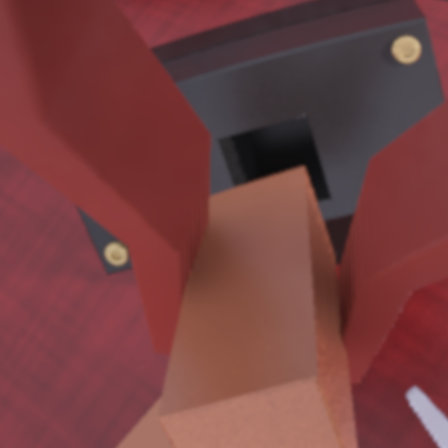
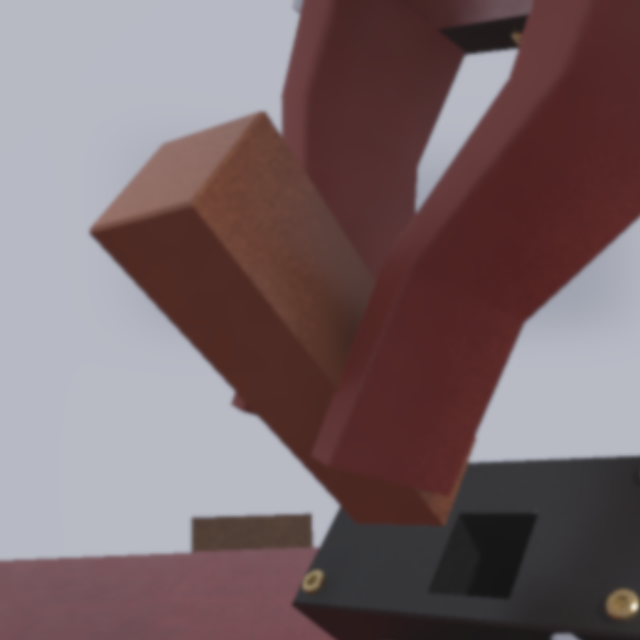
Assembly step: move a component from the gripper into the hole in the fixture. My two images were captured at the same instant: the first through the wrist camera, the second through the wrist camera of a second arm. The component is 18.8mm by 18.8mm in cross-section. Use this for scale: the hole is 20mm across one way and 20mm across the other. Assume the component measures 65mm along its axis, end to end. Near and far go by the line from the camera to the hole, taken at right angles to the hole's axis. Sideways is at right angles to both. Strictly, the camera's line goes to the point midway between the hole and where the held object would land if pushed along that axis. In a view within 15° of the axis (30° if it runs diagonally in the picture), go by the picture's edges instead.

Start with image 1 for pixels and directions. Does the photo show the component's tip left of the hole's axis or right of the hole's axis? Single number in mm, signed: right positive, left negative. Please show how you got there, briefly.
Tip at (271, 224), hole at (275, 168)
Gap along the axis ≈ 26.2 mm
Pushed straight in, it lands at (281, 173)
Its miss has a component of 7.1 px right
Scale that way ≈ 4.62 px/mm
Offset = 7.1 / 4.62 = 1.5 mm
Final answer: 1.5

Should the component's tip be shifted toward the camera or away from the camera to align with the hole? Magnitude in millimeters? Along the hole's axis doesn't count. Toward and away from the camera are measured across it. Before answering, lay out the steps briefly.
Image 1: tip at (271, 224), hole at (275, 168)
Image 2: tip at (417, 482), hole at (482, 553)
Let g be the gap along the axis, d the offset away from image 1's camera, and s the offset to the right in image 1
s ≈ 1.5 mm
In image 1 it looks 10.4 mm out along the axis: 0.37 g + 0.93 d - 0.01 s = 10.4
In image 2 it looks 17.2 mm out along the axis: 0.7 g - 0.12 d - 0.7 s = 17.2
Solving: g = 26.2 mm, d = 0.8 mm
Final answer: Toward, 0.8 mm

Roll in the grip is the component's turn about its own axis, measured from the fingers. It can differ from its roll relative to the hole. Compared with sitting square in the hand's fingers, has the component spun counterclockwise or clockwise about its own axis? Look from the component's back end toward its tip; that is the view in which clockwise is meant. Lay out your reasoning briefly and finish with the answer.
Across its tip, its midline runs from (226, 238) to (317, 211)
Square in the fingers, that would run from (224, 218) to (319, 230)
So it's rolled about 27° counterclockwise
Final answer: Counterclockwise

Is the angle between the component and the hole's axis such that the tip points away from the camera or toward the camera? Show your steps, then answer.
If it were straight, the component would be seen about 26° from end-on
It's seen about 24° from end-on
Its back end leans 26 - 24 = 2° toward the camera, so its tip points away from the camera
Final answer: Away

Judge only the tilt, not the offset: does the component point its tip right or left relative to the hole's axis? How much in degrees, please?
Left, 4 deg

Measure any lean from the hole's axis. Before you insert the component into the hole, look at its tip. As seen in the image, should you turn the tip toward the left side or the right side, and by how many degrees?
The right side, 4 degrees

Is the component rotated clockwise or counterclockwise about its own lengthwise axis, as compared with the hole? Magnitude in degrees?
Counterclockwise, 2 deg
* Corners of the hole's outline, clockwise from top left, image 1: (217, 139), (306, 115), (331, 198), (245, 219)
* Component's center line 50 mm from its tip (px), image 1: (266, 382)
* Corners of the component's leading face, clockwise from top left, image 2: (394, 445), (475, 442), (444, 525), (360, 523)
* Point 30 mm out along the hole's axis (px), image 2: (405, 464)
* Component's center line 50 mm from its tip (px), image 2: (250, 266)
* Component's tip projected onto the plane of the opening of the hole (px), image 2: (484, 559)
